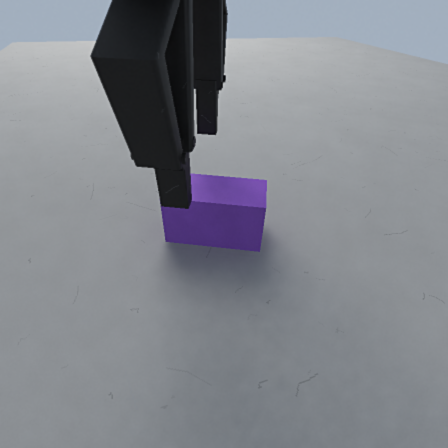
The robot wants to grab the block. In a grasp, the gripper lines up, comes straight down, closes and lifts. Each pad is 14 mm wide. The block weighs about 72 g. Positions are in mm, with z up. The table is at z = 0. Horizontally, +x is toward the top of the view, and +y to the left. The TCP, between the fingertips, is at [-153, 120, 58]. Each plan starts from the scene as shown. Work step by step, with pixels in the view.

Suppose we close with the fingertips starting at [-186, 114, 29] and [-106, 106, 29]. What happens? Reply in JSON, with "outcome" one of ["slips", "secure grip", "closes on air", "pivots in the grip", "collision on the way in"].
Open fingertips: [202, 233] and [219, 167]
Their height above the table: 29 mm
Way in: clear.
The fingers overlap it by 8 mm from their tips.
Width at the pads: 32 mm
Once gripped, the pads press on it head-on.
Weight: about 72 g
Center of mass: [215, 211], 3 mm horizontally from the middle of where it's gripped
The pads can hold that.
Answer: {"outcome": "secure grip"}

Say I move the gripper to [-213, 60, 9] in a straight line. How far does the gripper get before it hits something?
Path of the gripper's tip: [195, 160] to [298, 294]
Height above the table: 58 mm to 9 mm
After 43 mm, a finger hits the block at [234, 177].
Answer: About 43 mm

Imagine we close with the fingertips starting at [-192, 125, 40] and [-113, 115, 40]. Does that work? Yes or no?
Open fingertips: [181, 225] and [206, 157]
Their height above the table: 40 mm
Way in: clear.
Between the pads: nothing. They close 3 mm short of it.
Answer: No

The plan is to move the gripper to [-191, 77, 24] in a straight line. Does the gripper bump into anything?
Path of the gripper's tip: [195, 160] to [268, 246]
Height above the table: 58 mm to 24 mm
After 42 mm, a finger hits the block at [234, 177].
Answer: Yes

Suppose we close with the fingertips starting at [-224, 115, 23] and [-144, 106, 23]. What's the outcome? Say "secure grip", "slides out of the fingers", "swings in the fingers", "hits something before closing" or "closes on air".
Open fingertips: [197, 293] and [217, 200]
Their height above the table: 23 mm
Way in: a finger hits the block at [208, 182].
Answer: hits something before closing

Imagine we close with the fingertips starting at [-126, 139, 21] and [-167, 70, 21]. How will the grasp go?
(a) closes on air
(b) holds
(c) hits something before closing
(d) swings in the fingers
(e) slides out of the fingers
Open fingertips: [174, 188] and [273, 224]
Their height above the table: 21 mm
Way in: clear.
The fingers overlap it by 16 mm from their tips.
Width at the pads: 72 mm
Once gripped, the pads press on it about 10° from head-on.
Weight: about 72 g
Center of mass: [215, 211], 5 mm horizontally from the middle of where it's gripped
The pads can hold that.
Answer: b
